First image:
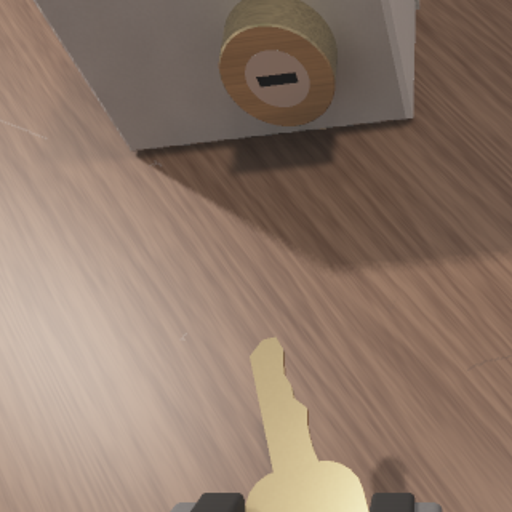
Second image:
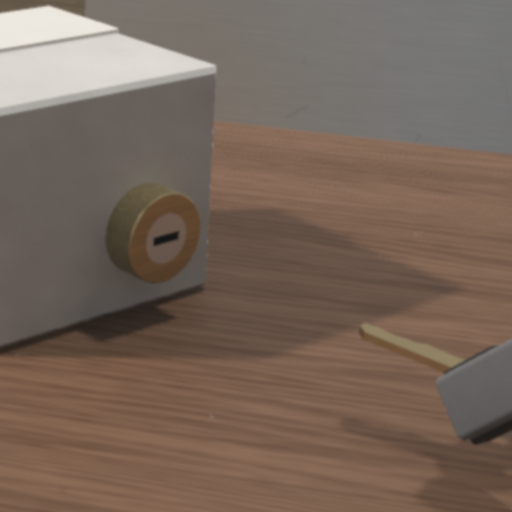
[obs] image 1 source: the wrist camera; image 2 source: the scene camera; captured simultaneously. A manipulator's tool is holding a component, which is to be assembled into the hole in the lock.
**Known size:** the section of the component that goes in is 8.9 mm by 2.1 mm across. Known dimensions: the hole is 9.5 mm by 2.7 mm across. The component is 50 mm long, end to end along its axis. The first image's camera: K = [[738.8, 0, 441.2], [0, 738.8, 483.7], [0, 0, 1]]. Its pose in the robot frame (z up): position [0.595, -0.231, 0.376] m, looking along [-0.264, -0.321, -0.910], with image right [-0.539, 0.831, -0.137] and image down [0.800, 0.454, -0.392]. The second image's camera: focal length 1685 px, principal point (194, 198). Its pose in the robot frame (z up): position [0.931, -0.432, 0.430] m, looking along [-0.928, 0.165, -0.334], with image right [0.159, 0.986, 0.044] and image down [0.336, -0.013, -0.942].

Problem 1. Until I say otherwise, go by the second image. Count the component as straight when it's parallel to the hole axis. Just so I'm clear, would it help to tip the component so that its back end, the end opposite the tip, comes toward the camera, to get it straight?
Yes

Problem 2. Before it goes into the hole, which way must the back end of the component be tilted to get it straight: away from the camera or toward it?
The back end must be tilted 15° toward the camera.

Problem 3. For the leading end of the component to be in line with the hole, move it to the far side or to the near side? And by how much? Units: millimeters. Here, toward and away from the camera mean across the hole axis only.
4.9 mm to the near side

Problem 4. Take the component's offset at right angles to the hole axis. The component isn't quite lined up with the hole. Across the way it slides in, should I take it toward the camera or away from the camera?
toward

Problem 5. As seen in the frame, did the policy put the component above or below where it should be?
Below

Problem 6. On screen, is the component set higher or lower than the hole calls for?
lower

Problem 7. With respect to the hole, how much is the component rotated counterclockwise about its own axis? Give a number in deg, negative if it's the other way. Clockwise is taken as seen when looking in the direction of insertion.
-8

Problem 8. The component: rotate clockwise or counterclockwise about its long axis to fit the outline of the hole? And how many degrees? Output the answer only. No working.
8° counterclockwise
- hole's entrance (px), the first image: (277, 79)
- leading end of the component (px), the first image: (270, 341)
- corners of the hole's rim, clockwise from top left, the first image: (256, 77), (295, 72), (298, 82), (260, 87)
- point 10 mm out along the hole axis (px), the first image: (273, 110)
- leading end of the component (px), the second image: (361, 327)
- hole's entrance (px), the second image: (166, 238)
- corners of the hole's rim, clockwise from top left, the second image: (153, 237), (179, 230), (178, 239), (153, 246)
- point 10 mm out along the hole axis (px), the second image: (189, 249)
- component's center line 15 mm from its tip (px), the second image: (413, 349)
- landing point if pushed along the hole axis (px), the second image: (176, 245)
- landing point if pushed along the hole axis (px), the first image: (297, 88)

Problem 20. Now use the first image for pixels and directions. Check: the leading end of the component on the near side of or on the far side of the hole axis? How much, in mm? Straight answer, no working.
1.1 mm to the far side

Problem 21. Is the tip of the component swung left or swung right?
It's swung left.
